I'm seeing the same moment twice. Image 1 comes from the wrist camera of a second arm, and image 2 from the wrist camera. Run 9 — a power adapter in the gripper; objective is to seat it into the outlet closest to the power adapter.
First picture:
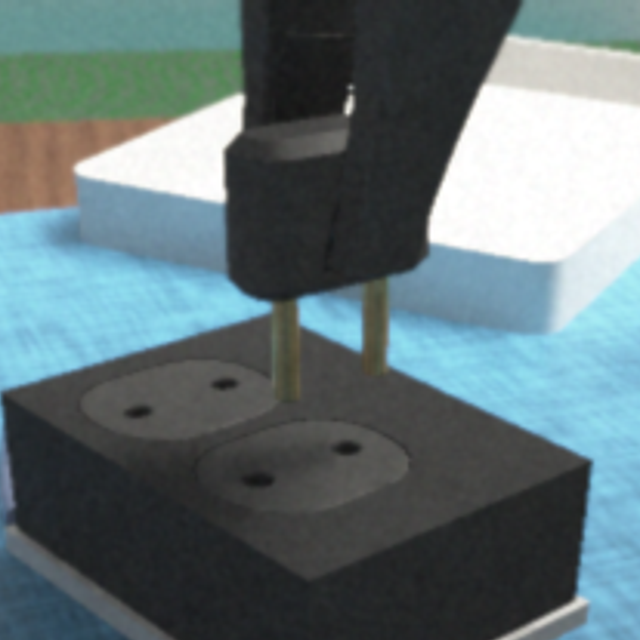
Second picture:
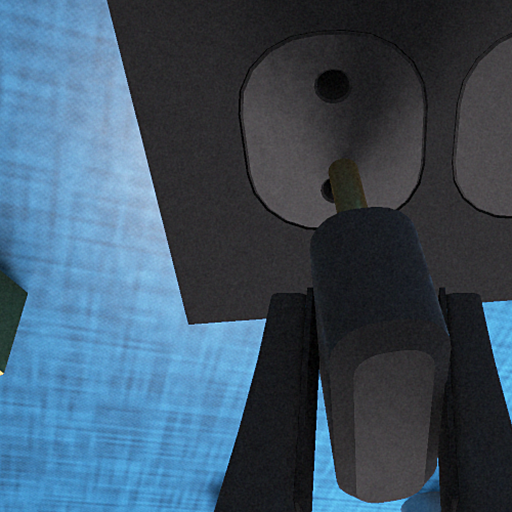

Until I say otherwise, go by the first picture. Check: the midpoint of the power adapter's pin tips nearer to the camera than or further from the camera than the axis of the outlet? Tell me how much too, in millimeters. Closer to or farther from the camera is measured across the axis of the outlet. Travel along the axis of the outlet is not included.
further, 4.4 mm

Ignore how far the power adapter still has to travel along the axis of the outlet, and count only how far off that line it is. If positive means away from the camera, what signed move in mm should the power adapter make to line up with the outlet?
-4.4 mm

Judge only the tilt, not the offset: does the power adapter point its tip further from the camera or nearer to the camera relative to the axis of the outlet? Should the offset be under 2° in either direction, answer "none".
nearer

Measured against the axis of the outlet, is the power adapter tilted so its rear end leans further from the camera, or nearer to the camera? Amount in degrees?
further, 4°

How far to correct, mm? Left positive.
4.7 mm

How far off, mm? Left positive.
-4.7 mm

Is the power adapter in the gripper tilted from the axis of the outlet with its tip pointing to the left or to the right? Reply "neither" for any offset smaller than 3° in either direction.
neither
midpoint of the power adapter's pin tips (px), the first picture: (332, 386)
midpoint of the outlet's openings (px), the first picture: (302, 463)
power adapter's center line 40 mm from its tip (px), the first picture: (330, 127)
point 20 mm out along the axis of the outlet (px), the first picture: (302, 348)
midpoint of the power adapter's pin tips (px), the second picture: (344, 218)
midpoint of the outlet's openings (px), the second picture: (335, 140)
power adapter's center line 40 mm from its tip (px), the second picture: (391, 432)
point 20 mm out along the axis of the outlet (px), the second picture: (345, 218)
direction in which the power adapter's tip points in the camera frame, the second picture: [-0.19, -0.73, 0.66]
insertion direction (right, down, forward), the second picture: [-0.13, -0.71, 0.69]
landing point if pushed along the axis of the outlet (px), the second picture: (338, 174)
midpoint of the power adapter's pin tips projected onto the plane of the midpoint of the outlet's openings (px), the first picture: (331, 452)

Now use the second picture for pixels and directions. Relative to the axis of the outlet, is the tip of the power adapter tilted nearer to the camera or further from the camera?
nearer

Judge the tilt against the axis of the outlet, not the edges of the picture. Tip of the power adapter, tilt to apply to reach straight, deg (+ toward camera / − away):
-2°
